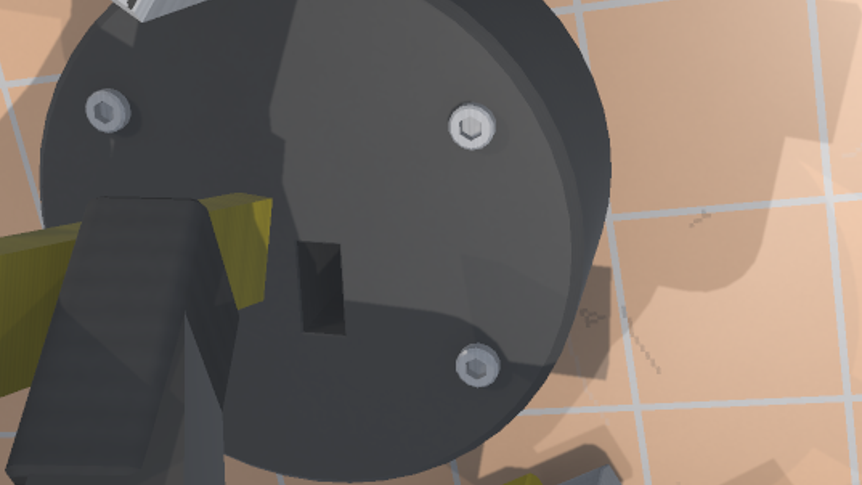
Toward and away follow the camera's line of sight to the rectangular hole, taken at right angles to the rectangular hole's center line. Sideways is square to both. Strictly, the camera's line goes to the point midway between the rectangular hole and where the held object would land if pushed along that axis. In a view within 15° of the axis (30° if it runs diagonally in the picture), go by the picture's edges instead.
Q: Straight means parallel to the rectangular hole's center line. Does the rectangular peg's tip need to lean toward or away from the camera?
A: It needs to lean toward the camera.
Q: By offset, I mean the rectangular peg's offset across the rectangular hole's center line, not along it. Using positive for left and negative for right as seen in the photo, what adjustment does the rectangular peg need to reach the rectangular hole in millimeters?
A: -8.6 mm
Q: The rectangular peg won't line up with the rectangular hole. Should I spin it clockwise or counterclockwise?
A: Spin it 4° counterclockwise.
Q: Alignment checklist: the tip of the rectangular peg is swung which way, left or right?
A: right
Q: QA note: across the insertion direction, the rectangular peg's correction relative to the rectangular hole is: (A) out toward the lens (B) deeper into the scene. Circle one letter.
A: B
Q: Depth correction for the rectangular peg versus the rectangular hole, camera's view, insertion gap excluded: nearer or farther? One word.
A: farther
